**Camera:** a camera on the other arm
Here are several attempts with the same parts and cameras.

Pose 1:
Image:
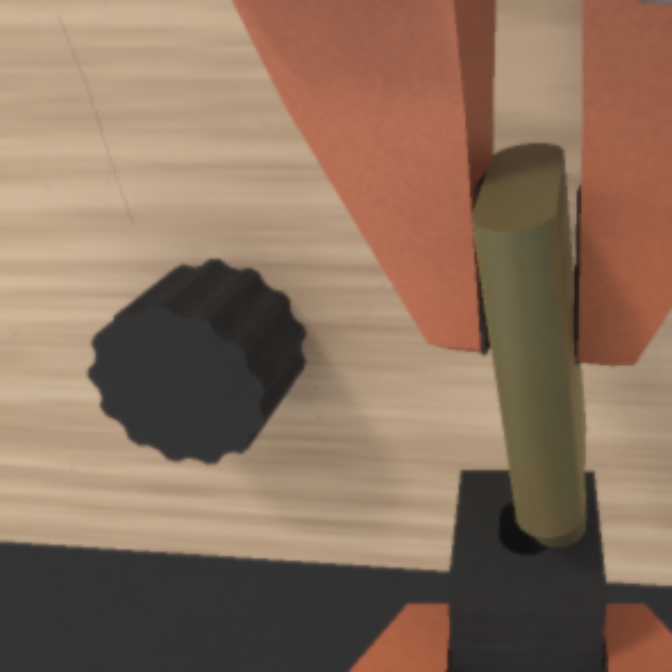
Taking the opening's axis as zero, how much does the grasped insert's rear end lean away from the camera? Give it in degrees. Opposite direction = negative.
-0.9

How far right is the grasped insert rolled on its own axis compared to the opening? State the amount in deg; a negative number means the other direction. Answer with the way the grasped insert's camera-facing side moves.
-4.7

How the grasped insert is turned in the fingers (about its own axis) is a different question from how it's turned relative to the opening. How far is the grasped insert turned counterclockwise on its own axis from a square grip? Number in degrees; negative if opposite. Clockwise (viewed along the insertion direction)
6.7
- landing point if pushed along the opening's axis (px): (559, 525)
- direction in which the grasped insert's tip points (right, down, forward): [0.11, 0.85, 0.52]

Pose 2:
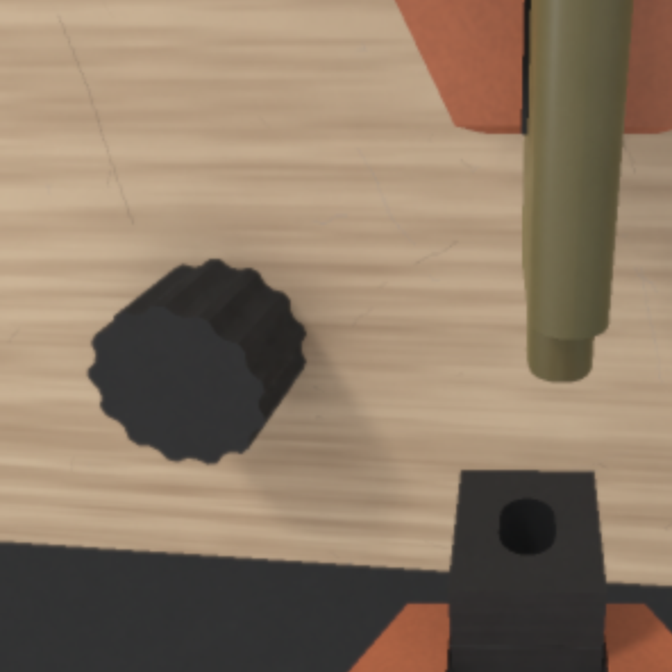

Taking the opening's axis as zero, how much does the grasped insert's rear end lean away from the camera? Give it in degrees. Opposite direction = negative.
3.5

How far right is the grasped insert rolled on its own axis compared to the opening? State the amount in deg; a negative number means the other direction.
2.7

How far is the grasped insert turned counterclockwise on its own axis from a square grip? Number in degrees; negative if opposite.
0.0
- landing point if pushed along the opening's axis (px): (553, 540)
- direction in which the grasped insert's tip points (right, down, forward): [-0.01, 0.89, 0.46]

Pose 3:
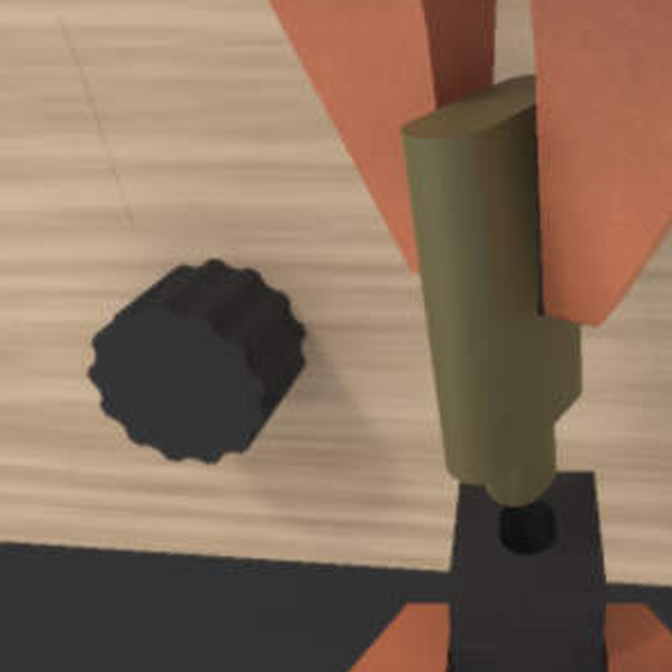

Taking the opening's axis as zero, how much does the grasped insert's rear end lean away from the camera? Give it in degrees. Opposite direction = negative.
0.2

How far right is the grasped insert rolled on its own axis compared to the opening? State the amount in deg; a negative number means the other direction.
-31.1

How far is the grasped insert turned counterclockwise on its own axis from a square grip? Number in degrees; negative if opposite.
-1.8
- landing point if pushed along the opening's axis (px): (522, 532)
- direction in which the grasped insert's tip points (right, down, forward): [0.06, 0.86, 0.51]

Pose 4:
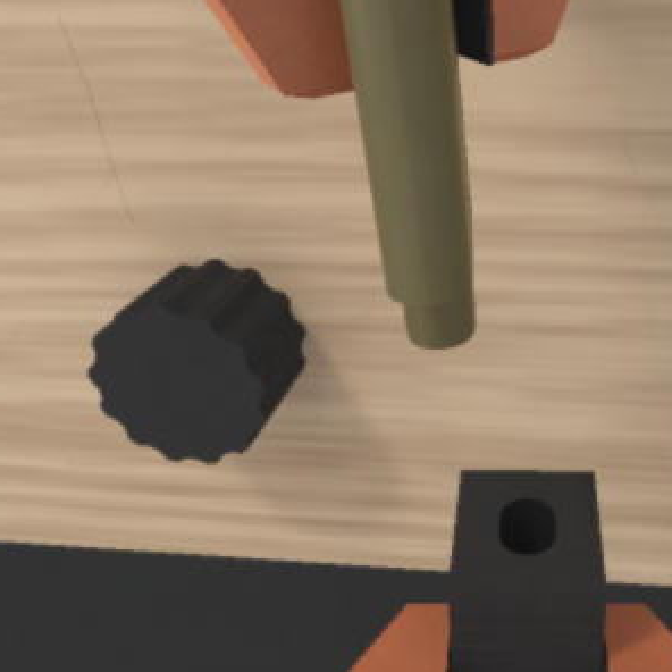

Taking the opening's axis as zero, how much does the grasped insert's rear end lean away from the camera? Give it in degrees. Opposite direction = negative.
-0.4

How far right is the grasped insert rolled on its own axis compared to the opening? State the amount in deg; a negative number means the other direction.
3.8
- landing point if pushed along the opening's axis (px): (455, 556)
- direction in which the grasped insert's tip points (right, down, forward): [0.06, 0.85, 0.52]

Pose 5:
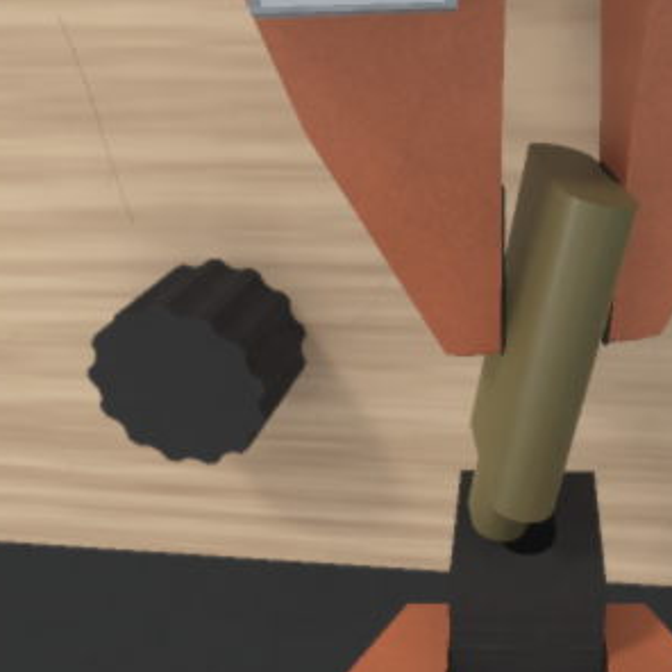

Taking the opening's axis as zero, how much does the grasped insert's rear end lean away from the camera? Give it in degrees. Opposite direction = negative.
5.2

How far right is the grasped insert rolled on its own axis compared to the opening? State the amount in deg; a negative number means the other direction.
11.1

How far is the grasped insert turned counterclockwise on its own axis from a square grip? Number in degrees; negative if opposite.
0.3
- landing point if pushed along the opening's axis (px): (496, 521)
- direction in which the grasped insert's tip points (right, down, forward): [-0.20, 0.88, 0.42]

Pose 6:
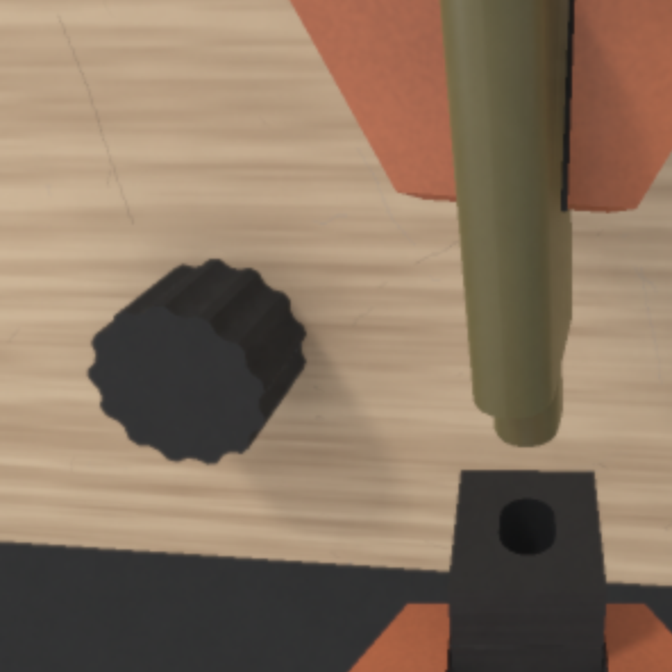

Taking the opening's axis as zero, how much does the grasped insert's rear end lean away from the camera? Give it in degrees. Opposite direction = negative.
0.2

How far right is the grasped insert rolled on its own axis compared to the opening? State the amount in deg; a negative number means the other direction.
-8.9

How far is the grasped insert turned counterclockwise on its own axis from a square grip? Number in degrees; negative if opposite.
0.0
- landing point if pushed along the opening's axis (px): (527, 561)
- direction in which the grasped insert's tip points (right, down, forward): [0.04, 0.86, 0.51]

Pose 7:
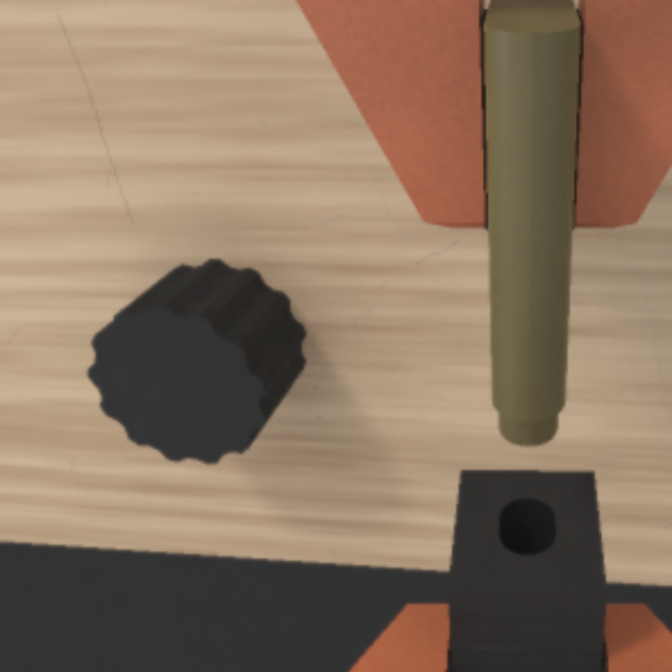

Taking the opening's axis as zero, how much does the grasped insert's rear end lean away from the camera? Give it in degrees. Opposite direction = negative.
0.0

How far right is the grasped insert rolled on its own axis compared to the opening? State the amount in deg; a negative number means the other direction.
0.0

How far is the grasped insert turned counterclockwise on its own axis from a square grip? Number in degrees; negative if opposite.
0.0
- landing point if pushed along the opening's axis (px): (527, 525)
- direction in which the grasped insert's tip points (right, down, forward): [0.00, 0.86, 0.51]

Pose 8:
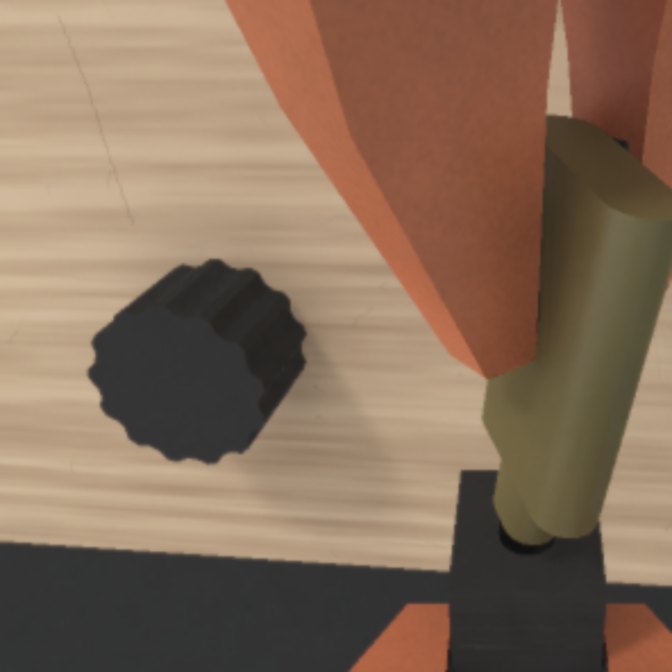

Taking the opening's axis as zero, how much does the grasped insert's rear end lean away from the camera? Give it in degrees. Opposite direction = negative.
-3.1

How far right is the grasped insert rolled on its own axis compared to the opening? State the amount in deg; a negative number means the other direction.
22.4

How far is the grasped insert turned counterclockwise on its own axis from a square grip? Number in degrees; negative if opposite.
-17.4
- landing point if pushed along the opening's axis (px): (525, 545)
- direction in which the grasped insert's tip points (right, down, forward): [-0.14, 0.82, 0.56]
